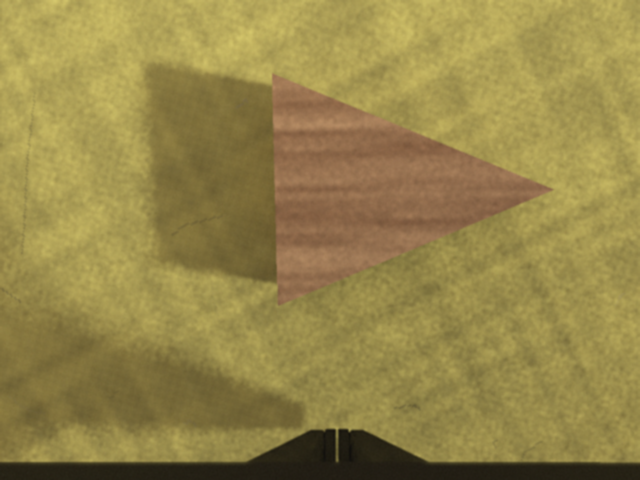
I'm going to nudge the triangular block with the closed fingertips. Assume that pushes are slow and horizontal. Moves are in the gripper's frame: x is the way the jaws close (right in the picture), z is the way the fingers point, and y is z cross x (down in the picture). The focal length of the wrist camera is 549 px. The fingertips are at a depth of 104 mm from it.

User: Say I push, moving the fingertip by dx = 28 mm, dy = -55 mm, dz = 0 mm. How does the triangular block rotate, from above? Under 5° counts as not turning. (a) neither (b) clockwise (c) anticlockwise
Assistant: c
